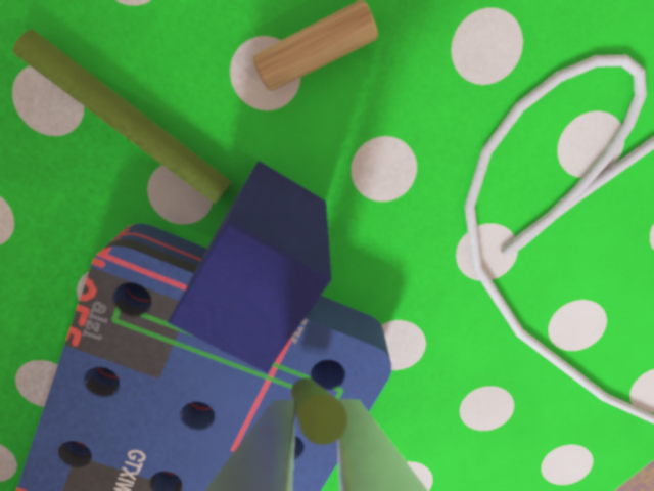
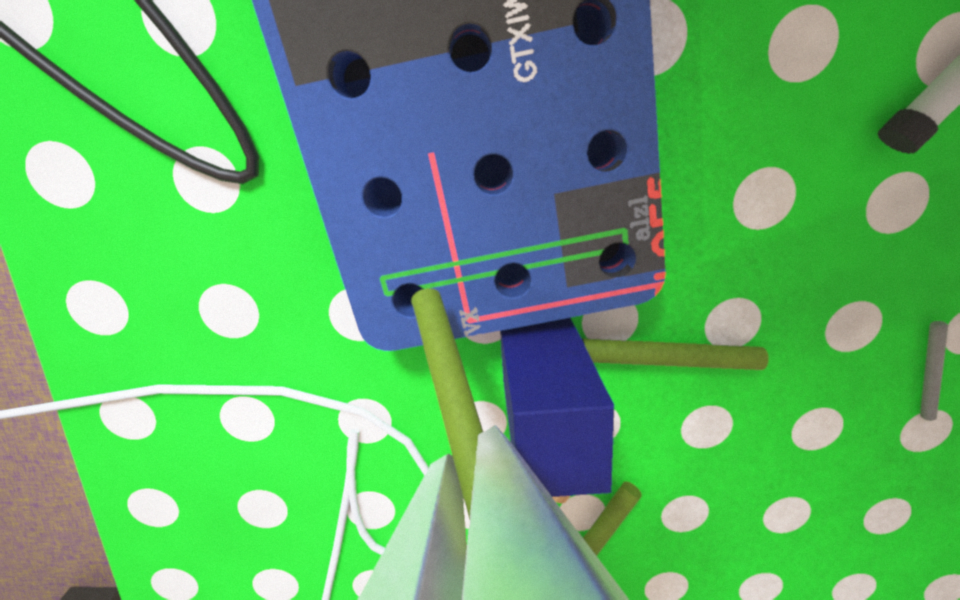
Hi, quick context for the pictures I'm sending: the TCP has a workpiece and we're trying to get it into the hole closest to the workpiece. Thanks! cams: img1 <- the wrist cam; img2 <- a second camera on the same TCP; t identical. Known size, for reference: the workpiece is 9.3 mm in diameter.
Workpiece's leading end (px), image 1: (304, 392)
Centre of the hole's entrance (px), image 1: (327, 374)
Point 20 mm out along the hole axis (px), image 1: (329, 413)
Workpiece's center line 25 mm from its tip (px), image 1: (309, 398)
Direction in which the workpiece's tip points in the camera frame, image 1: [-0.09, 0.21, 0.97]
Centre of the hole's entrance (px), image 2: (410, 300)
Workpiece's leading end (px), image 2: (426, 298)
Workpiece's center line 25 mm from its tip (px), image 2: (445, 364)
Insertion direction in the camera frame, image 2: [-0.02, -0.36, 0.93]
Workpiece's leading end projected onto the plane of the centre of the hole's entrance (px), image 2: (428, 287)
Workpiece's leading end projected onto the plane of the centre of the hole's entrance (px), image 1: (305, 374)
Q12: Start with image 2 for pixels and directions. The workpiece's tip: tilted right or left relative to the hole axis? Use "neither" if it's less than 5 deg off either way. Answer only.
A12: Left
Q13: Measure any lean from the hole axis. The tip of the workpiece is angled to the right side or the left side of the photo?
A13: It is angled to the left side.
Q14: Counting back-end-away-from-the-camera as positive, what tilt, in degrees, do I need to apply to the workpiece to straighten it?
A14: -25 degrees
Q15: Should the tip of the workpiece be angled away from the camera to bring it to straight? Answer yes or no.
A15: yes
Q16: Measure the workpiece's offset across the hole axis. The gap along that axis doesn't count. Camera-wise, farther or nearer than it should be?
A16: Nearer
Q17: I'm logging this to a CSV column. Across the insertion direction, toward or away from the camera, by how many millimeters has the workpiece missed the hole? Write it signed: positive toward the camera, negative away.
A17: 6
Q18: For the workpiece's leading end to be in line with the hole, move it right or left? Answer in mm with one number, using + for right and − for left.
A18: -5
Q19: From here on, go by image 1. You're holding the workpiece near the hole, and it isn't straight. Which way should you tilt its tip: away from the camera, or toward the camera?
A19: toward
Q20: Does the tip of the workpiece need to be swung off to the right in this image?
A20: Yes.
